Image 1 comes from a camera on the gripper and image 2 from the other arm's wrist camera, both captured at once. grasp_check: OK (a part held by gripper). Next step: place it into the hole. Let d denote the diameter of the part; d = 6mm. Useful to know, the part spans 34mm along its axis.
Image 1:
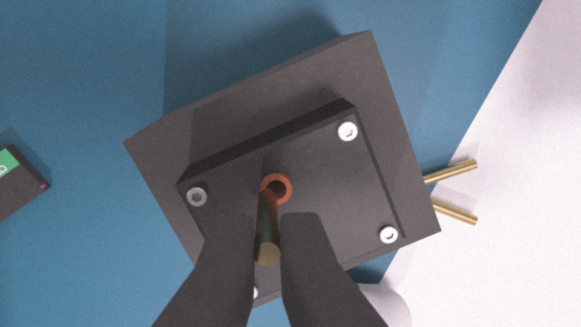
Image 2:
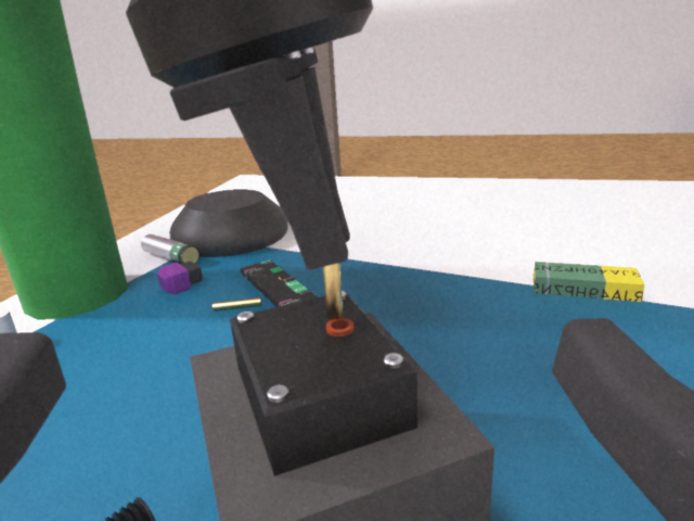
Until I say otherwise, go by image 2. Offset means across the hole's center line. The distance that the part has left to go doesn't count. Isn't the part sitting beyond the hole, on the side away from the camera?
Yes
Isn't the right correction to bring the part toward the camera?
Yes
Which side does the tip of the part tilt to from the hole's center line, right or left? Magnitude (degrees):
0°
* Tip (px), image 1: [267, 198]
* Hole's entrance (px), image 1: [276, 189]
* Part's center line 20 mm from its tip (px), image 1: [267, 226]
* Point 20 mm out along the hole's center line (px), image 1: [277, 216]
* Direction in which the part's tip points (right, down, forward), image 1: [-0.05, -0.28, 0.96]
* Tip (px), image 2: [335, 315]
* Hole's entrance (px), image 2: [339, 324]
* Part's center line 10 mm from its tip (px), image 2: [333, 290]
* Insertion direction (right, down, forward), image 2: [0.06, 0.92, 0.40]
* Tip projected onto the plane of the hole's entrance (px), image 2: [335, 321]
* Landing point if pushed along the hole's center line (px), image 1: [267, 195]
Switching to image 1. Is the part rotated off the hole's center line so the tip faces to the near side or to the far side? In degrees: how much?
0°
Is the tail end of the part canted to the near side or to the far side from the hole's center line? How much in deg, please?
0°
